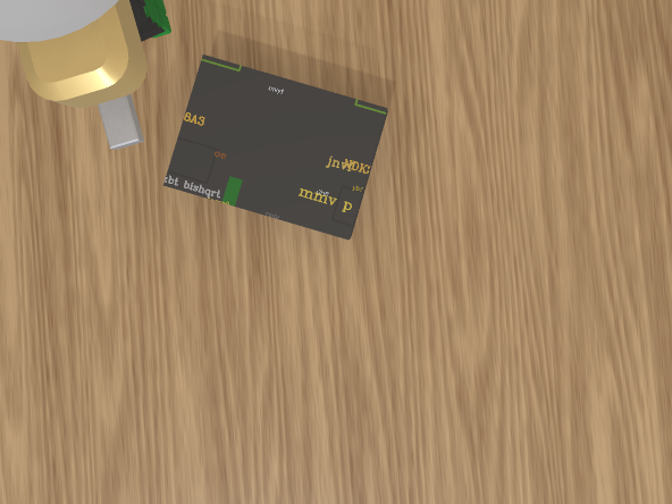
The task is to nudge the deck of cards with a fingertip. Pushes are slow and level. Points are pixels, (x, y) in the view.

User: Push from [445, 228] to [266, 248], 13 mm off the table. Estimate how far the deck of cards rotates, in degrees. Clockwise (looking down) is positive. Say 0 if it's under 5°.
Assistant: 37
